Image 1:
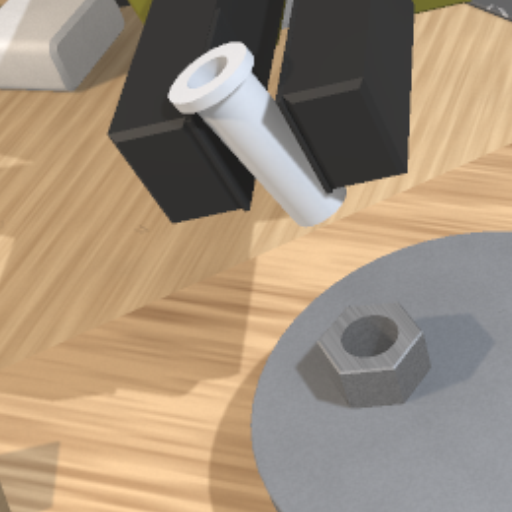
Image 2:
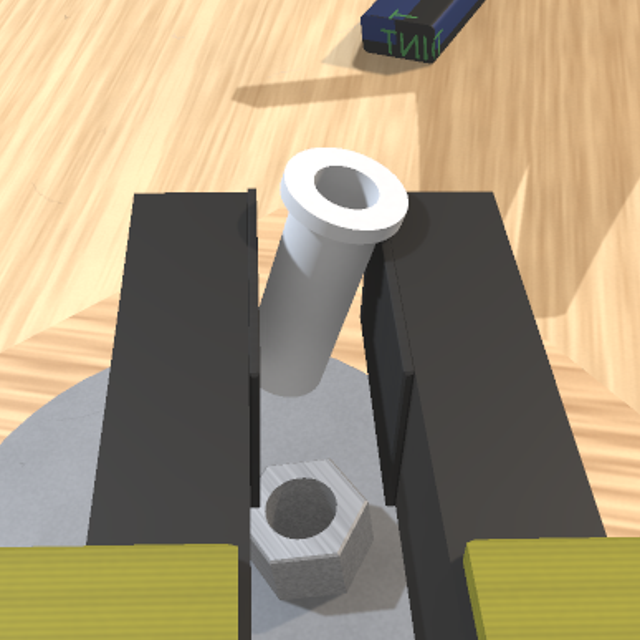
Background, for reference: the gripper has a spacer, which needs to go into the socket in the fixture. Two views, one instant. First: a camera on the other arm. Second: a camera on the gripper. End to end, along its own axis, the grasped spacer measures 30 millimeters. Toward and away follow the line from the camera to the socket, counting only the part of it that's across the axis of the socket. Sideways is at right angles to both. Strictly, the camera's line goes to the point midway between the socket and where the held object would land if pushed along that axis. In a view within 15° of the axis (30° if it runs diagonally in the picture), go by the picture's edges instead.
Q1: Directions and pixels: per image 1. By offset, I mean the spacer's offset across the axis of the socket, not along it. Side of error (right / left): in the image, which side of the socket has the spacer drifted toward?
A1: Left
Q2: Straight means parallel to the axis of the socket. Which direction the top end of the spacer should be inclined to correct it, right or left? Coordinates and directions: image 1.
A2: It should be inclined to the right.
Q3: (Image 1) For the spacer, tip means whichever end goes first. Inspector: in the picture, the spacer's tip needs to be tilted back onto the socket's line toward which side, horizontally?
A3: Left
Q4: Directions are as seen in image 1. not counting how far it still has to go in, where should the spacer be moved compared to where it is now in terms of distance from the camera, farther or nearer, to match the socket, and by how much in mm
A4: nearer, 1.5 mm
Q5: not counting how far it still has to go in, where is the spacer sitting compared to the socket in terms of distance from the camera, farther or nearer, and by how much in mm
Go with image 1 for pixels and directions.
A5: farther, 1.5 mm
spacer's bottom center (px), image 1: (320, 204)
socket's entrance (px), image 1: (369, 335)
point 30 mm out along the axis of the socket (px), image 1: (336, 222)
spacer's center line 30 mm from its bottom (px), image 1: (208, 73)
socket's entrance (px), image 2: (300, 507)
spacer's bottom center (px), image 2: (282, 365)
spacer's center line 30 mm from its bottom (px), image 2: (346, 188)
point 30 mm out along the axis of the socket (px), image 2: (271, 380)
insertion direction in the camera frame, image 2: [0.15, 0.71, 0.69]
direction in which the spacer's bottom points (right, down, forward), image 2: [-0.23, 0.69, 0.68]
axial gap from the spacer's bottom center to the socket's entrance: 33.6 mm
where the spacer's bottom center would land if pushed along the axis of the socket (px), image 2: (314, 511)
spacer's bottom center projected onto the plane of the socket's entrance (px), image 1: (359, 333)
